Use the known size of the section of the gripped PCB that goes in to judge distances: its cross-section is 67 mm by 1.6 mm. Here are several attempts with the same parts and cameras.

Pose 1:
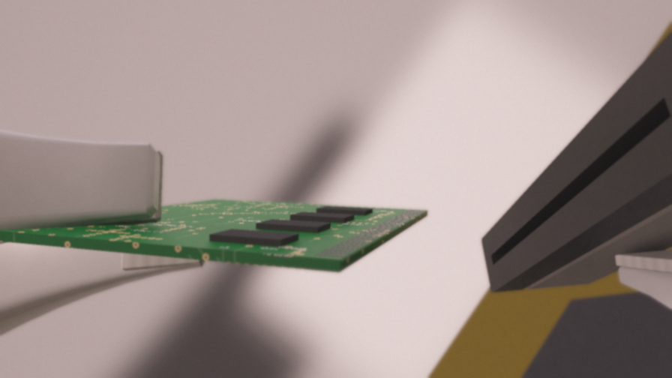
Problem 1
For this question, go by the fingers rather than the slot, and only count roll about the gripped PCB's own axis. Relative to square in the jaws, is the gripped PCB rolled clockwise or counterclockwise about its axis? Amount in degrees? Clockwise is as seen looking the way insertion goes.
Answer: 26° clockwise
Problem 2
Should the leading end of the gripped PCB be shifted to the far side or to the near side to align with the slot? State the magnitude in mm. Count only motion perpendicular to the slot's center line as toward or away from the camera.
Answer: 6.6 mm to the near side
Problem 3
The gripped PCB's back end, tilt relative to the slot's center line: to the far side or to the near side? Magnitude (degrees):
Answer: 20° to the far side
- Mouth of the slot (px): [548, 211]

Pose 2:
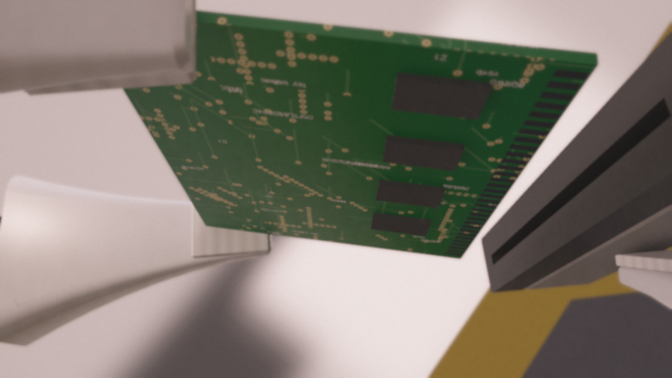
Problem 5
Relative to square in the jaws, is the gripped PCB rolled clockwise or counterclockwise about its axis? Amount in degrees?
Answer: 4° counterclockwise
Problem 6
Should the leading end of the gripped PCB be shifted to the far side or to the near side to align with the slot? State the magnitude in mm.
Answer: 1.4 mm to the far side
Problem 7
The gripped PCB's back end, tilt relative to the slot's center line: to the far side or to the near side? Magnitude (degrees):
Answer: 5° to the far side
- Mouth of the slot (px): [548, 211]

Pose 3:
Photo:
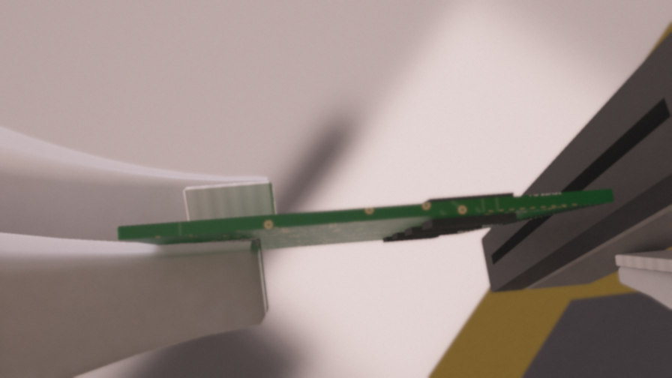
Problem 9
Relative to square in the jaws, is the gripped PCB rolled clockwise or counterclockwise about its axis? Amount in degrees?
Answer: 25° counterclockwise
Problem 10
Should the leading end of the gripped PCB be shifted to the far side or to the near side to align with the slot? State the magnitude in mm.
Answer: 7.9 mm to the near side
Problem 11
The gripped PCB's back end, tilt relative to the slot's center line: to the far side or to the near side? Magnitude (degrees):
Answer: 1° to the near side
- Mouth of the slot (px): [548, 211]

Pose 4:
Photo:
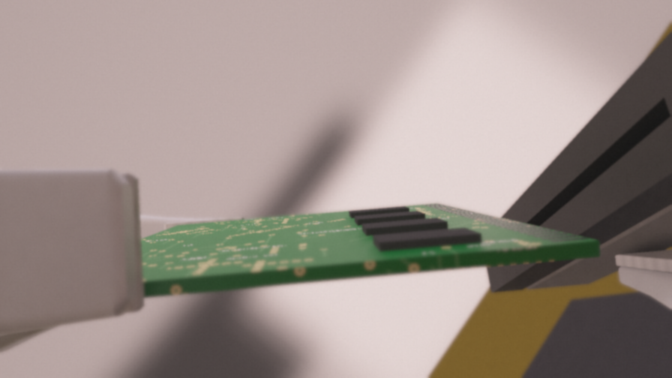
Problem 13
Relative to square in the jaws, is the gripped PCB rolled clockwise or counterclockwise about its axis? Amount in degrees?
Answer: 8° clockwise
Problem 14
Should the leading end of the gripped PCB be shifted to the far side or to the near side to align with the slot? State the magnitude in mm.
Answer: 3.1 mm to the far side
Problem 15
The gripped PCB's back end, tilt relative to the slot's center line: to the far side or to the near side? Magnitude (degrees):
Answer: 0°
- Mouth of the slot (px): [548, 211]

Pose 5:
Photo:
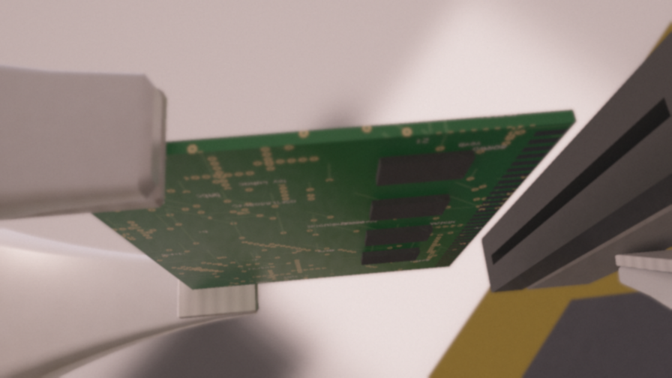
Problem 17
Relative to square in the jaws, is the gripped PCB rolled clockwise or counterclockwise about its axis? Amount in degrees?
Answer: 0°
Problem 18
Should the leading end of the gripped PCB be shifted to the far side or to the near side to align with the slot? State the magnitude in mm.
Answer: 0.0 mm
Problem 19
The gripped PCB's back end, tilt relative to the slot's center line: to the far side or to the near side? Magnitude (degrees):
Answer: 0°
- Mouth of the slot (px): [548, 211]

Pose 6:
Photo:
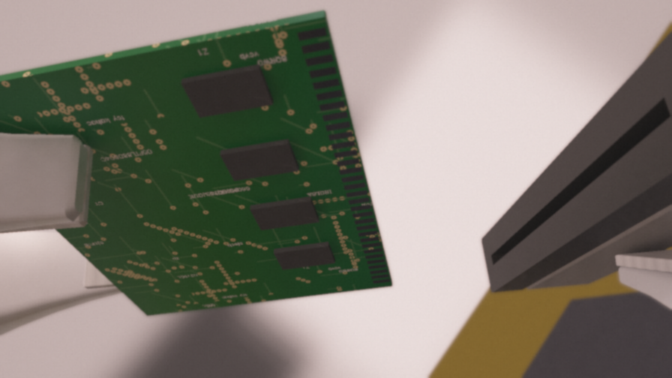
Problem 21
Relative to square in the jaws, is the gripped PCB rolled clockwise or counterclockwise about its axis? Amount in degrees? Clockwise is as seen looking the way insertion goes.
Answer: 19° counterclockwise
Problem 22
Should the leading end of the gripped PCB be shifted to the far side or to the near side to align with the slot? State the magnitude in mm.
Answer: 2.7 mm to the near side
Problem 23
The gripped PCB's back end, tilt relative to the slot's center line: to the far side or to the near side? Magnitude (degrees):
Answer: 10° to the far side
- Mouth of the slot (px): [548, 211]

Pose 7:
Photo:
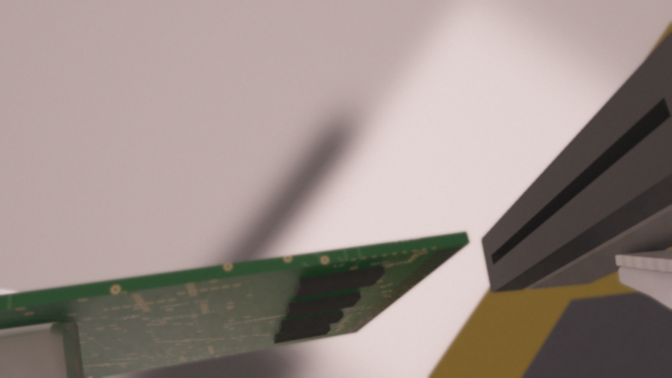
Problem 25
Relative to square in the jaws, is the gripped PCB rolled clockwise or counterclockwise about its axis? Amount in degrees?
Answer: 16° counterclockwise
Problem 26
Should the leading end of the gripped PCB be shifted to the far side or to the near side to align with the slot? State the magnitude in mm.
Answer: 9.5 mm to the near side
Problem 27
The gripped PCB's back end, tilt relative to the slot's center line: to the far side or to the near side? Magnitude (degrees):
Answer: 11° to the near side
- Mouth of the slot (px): [548, 211]

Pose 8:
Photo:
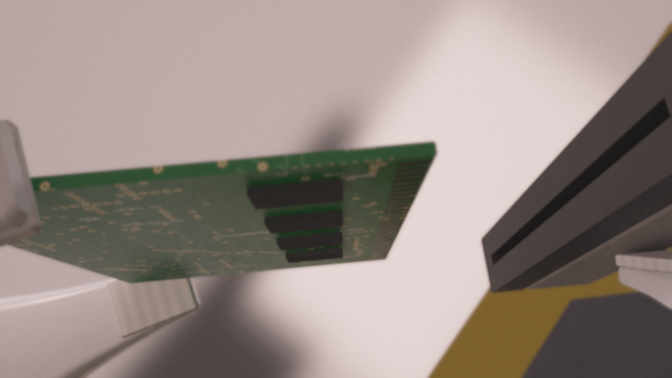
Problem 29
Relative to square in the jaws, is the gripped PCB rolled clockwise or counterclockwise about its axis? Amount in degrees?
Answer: 2° clockwise
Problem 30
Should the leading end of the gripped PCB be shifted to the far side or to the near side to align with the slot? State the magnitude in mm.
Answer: 0.1 mm to the near side
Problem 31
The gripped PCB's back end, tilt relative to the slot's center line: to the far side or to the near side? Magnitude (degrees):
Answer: 1° to the far side
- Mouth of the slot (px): [548, 211]
